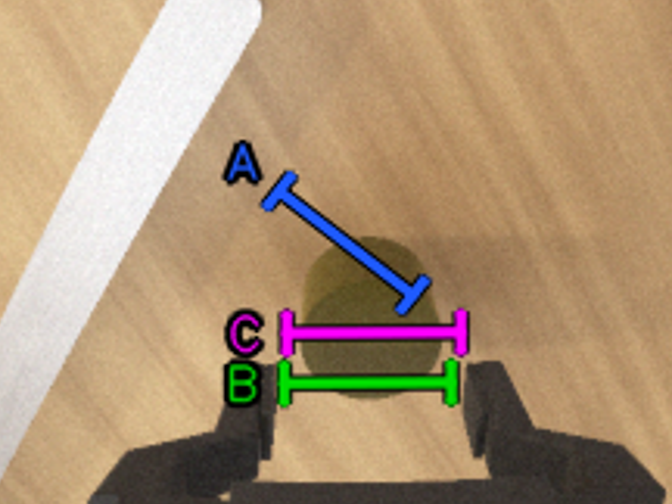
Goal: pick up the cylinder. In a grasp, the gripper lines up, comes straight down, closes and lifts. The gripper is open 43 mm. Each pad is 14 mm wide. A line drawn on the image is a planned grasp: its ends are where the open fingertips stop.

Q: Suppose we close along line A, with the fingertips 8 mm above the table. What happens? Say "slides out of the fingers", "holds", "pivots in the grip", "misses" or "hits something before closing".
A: hits something before closing
